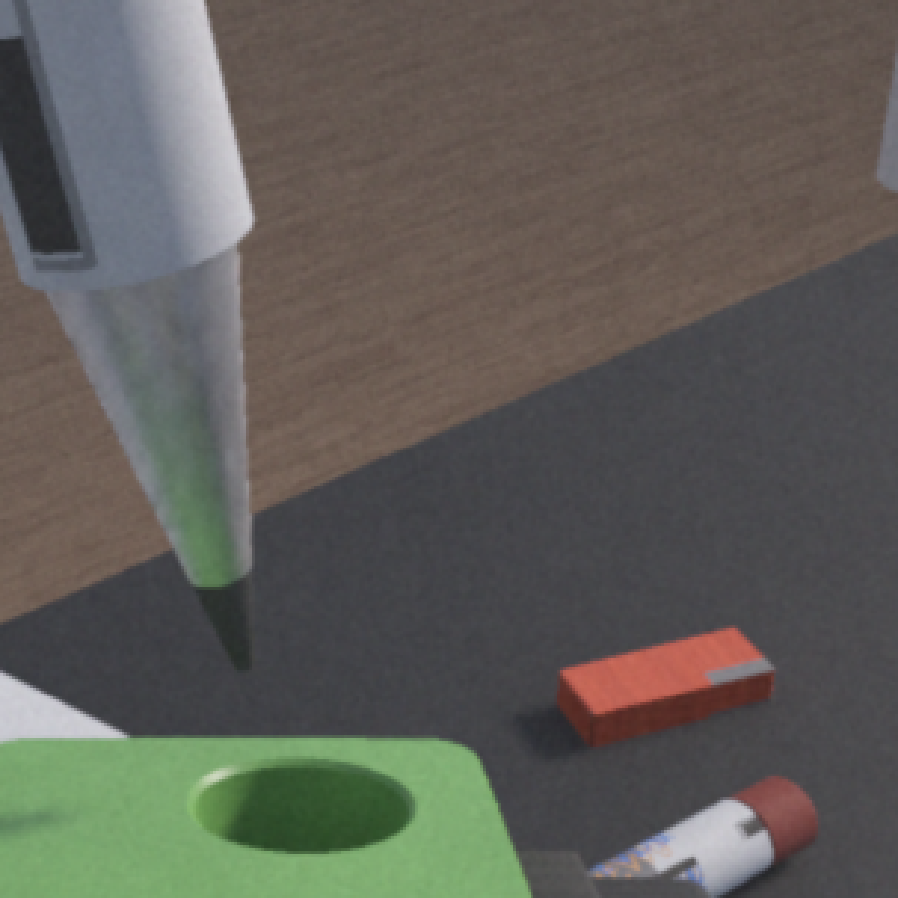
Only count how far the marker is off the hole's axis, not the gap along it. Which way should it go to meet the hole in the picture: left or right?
Right
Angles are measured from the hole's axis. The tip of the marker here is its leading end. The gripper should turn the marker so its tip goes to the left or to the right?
So the tip goes to the left.
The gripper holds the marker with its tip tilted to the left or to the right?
The tip is tilted to the right.
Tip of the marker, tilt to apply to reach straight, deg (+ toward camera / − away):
13°
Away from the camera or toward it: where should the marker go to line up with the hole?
Toward it
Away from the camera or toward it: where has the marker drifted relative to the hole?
Away from it
